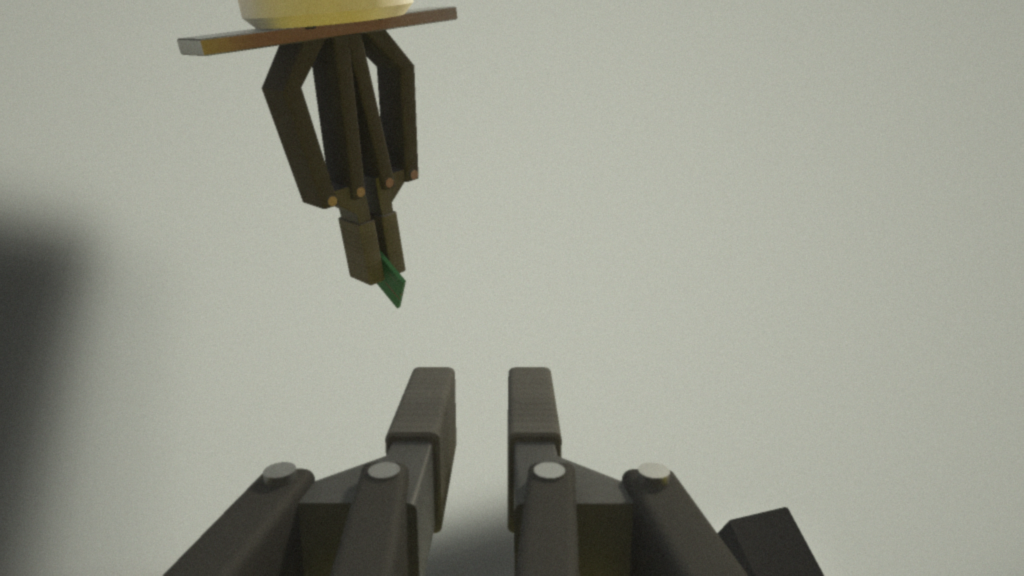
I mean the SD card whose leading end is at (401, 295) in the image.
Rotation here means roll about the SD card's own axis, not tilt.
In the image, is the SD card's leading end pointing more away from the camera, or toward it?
toward
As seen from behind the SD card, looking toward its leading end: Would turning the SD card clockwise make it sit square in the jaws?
no
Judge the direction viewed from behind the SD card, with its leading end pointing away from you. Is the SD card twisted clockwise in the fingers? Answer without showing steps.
yes
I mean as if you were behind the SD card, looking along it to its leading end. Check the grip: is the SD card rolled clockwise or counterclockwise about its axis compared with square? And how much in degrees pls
clockwise, 7°
